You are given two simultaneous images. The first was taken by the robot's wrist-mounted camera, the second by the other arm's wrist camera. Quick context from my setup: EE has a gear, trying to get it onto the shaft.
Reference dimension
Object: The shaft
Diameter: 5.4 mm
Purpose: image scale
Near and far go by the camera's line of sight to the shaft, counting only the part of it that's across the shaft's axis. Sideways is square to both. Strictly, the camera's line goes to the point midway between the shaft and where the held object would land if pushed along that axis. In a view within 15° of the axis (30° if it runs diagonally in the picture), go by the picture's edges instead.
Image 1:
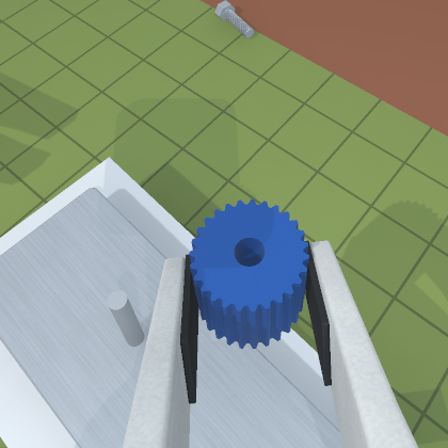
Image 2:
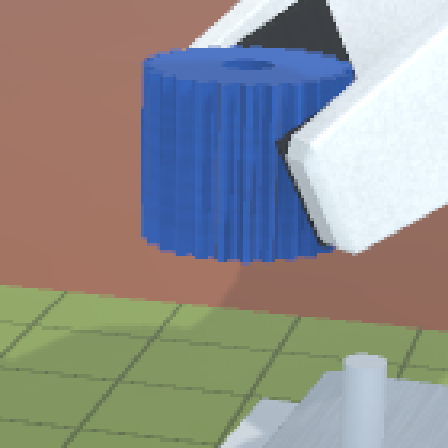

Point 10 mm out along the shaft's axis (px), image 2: x=370, y=283
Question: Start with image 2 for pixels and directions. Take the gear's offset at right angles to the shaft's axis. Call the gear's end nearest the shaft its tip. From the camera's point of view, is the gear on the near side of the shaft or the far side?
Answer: The far side.
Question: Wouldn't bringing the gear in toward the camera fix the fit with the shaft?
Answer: Yes
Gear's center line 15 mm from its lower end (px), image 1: x=250, y=267
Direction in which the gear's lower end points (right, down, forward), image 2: [-0.02, 0.95, 0.32]
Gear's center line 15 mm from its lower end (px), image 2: x=246, y=126
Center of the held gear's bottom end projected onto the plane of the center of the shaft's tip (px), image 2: x=242, y=275
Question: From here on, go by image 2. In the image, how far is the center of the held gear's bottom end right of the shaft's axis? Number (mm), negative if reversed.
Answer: -16
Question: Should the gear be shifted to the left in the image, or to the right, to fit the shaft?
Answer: It should be shifted to the right.
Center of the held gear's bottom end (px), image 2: x=244, y=234
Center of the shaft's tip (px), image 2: x=365, y=361
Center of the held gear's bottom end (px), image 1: x=250, y=293
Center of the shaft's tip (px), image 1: x=117, y=300
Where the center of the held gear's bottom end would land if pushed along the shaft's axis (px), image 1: x=251, y=302
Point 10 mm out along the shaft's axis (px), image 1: x=109, y=284
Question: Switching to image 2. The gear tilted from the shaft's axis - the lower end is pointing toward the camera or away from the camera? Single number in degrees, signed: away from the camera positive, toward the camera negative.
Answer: -1
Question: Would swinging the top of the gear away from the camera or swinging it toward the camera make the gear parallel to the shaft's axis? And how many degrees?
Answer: 1° toward
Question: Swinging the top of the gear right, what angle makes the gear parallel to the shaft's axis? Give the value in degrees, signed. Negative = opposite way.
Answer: 1
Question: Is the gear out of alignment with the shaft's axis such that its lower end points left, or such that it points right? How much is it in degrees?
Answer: 1° right
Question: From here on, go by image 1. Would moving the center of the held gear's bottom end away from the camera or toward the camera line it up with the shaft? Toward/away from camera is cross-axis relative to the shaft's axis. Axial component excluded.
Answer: Away
